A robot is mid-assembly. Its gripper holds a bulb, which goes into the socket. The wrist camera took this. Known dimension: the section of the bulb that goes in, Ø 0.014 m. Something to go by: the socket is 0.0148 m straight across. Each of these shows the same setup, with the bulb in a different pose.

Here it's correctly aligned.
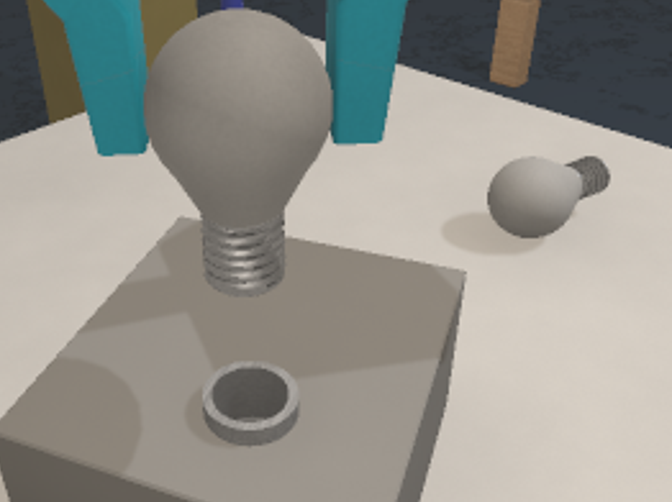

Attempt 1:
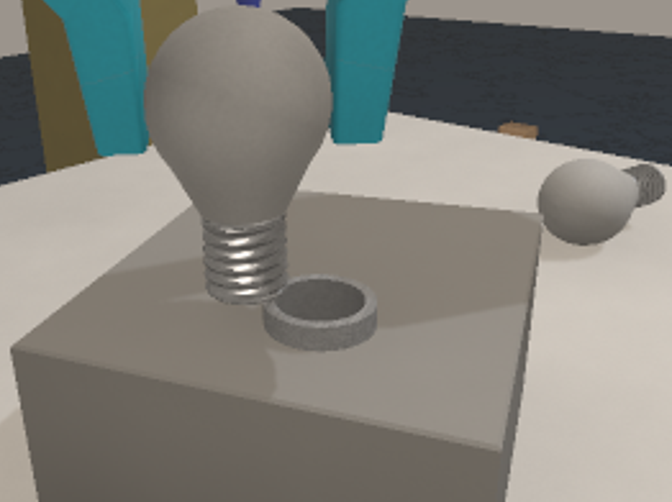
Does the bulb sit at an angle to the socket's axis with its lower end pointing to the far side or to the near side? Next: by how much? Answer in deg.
0°

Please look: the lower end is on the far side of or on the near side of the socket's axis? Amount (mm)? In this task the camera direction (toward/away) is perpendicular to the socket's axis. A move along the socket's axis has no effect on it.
1.9 mm to the far side
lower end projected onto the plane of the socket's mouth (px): (247, 295)
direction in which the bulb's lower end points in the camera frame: [0.06, 0.92, 0.39]
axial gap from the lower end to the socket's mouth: 1.5 mm

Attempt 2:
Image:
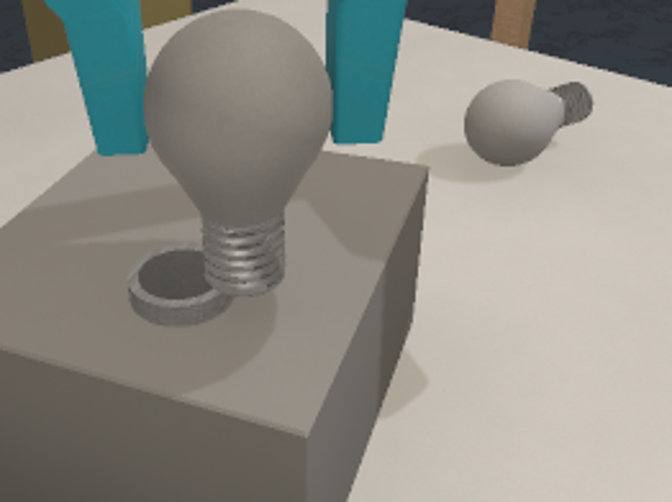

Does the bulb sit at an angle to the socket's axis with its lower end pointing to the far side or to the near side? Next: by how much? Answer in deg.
0°

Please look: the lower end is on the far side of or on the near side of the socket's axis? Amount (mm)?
1.8 mm to the near side
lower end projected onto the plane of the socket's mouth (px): (245, 275)
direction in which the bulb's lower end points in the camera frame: [0.05, 0.83, 0.55]
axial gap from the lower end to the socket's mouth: 0.1 mm

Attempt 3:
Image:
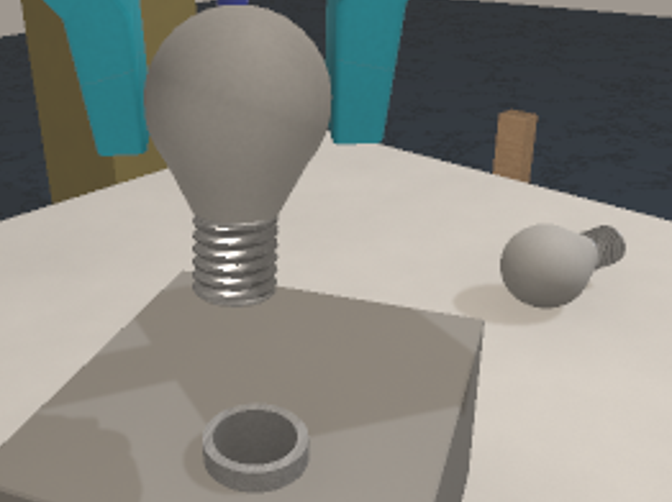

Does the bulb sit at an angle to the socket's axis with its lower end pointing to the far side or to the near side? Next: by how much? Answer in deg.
5° to the near side

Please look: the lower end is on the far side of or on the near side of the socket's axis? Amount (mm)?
3.7 mm to the far side
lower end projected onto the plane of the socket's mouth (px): (241, 423)
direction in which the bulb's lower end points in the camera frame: [-0.01, 0.94, 0.34]
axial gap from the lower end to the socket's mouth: 26.9 mm

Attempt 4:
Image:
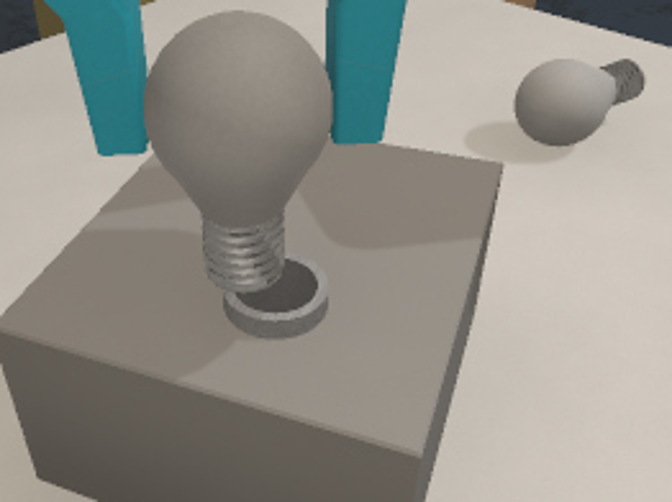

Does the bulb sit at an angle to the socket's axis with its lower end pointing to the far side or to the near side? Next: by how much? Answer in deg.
0°

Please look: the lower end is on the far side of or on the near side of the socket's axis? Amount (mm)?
0.7 mm to the far side
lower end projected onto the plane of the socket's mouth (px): (245, 282)
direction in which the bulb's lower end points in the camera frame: [0.05, 0.79, 0.61]
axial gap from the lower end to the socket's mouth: 3.2 mm

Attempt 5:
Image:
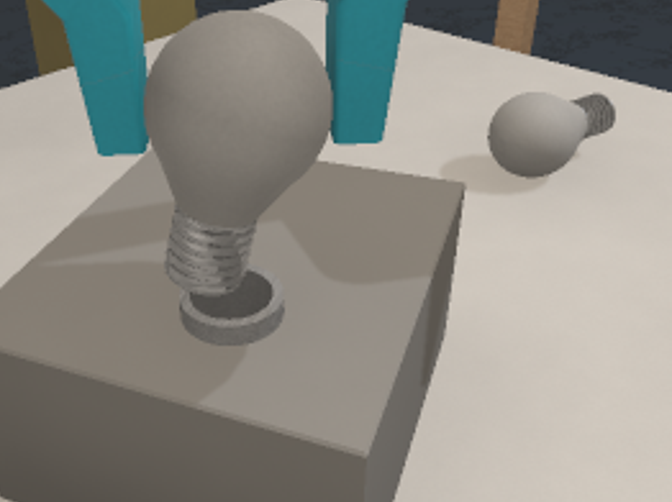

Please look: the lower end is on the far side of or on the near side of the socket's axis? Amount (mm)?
1.2 mm to the near side
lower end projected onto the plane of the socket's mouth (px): (205, 298)
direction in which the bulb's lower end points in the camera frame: [-0.17, 0.82, 0.54]
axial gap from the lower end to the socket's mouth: 5.6 mm

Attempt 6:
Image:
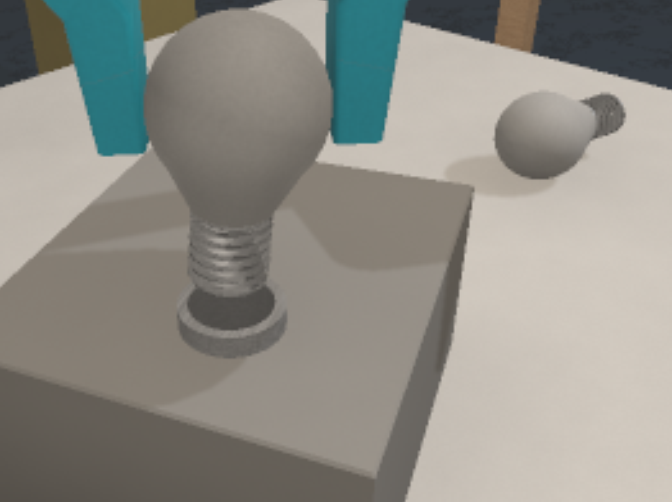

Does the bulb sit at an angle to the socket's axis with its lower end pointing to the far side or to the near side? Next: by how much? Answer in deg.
0°

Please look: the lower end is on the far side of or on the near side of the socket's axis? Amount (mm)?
4.4 mm to the far side
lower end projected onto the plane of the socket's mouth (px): (228, 286)
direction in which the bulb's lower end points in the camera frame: [-0.04, 0.83, 0.55]
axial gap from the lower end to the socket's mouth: 2.5 mm

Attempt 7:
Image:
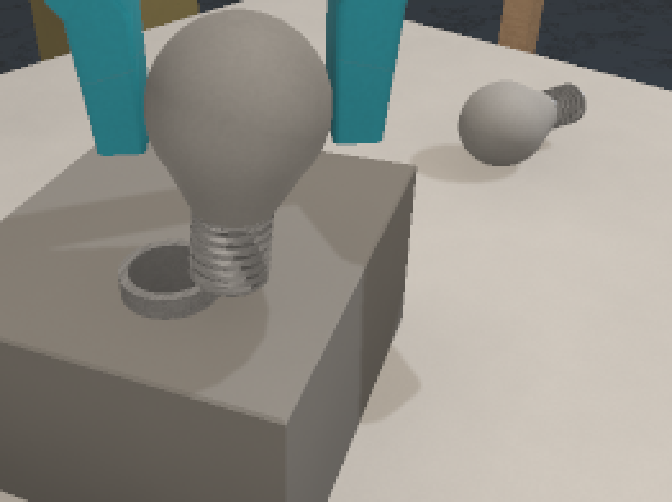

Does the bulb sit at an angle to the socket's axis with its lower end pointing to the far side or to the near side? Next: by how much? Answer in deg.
1° to the far side

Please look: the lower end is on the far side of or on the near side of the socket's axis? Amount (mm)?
6.0 mm to the near side
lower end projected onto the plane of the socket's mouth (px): (229, 282)
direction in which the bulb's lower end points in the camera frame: [-0.03, 0.83, 0.56]
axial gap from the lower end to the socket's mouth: 1.9 mm
